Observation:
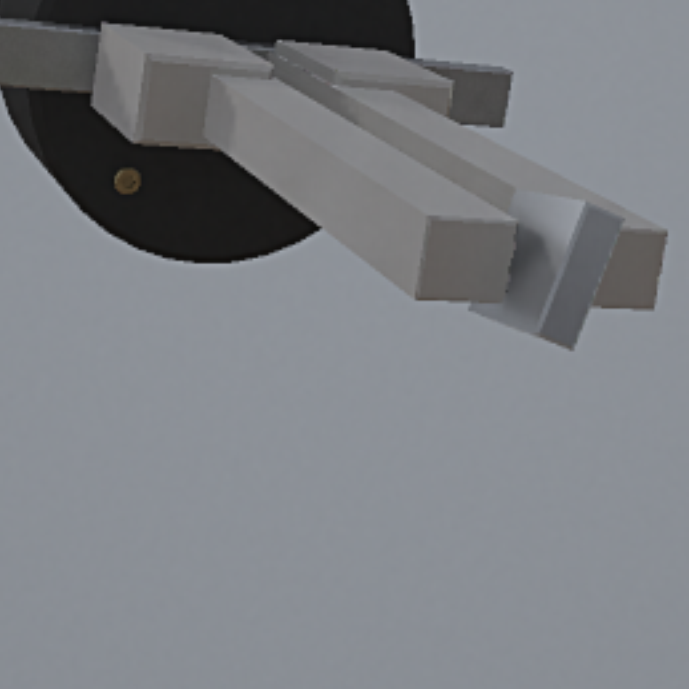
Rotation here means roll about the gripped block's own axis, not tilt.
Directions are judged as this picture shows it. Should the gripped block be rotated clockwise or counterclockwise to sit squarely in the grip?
counterclockwise

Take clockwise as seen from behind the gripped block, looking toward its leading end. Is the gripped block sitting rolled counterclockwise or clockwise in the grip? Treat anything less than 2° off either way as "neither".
counterclockwise

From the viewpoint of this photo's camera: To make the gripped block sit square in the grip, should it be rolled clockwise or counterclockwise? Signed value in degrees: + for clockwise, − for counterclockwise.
-18
